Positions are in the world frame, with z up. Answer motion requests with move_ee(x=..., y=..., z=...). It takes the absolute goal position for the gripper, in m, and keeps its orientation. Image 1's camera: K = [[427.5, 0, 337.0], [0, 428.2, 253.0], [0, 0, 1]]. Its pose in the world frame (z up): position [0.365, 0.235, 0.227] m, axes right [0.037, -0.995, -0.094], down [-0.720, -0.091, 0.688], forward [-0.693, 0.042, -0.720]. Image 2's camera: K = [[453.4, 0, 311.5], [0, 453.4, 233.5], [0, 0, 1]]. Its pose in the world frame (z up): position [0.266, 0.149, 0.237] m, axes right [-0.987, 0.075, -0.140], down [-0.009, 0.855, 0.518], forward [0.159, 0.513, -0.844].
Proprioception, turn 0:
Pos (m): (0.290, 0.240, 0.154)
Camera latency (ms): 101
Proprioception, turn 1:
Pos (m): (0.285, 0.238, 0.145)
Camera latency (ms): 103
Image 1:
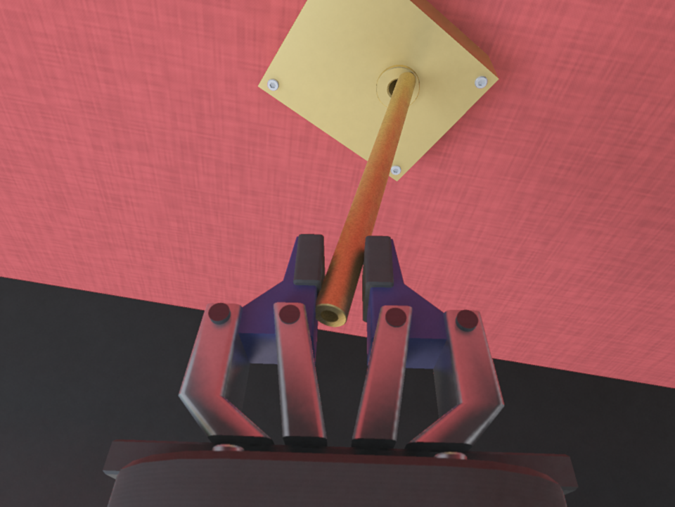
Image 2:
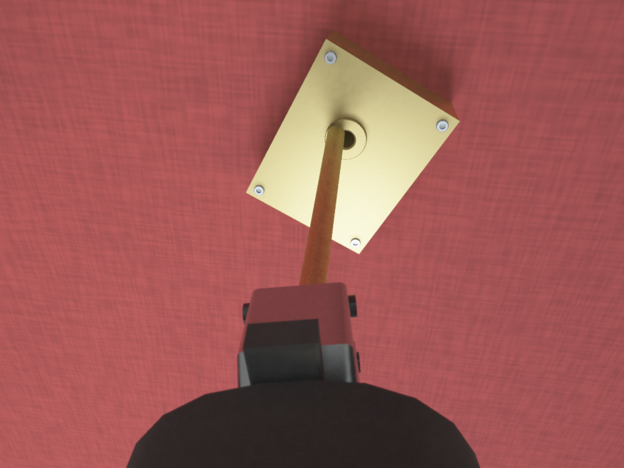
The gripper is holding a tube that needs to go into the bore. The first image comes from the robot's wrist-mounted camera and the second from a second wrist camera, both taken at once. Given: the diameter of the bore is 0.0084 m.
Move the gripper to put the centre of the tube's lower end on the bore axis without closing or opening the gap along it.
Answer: move_ee(x=0.281, y=0.241, z=0.145)
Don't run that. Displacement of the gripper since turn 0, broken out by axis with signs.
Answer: (-0.005, -0.002, -0.009)
